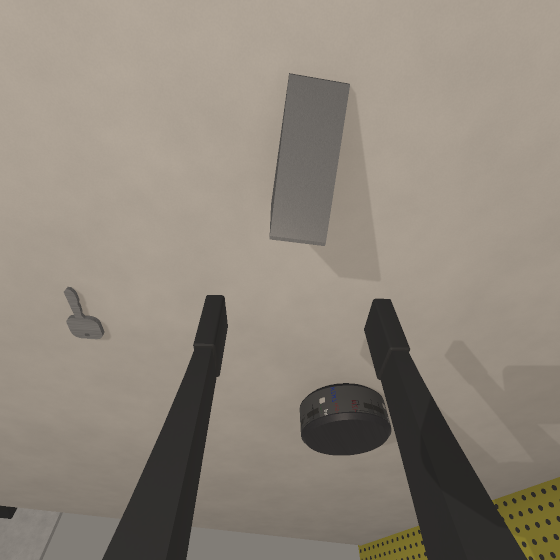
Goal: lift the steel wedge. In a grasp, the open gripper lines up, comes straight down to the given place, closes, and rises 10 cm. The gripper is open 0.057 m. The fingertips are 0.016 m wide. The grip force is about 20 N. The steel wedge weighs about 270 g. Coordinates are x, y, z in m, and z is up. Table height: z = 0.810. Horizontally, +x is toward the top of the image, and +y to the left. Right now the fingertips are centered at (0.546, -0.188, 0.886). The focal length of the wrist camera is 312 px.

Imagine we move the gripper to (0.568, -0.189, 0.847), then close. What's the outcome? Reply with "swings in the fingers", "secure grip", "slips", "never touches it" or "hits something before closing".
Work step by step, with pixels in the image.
Open fingertips: (234, 215) and (360, 218)
Their height above the table: 0.037 m
Way in: clear.
Between the pads: nothing. They close 0.002 m short of it.
Answer: never touches it

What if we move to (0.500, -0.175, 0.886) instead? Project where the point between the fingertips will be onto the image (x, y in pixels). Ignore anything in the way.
(268, 377)

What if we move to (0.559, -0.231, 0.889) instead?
(416, 294)
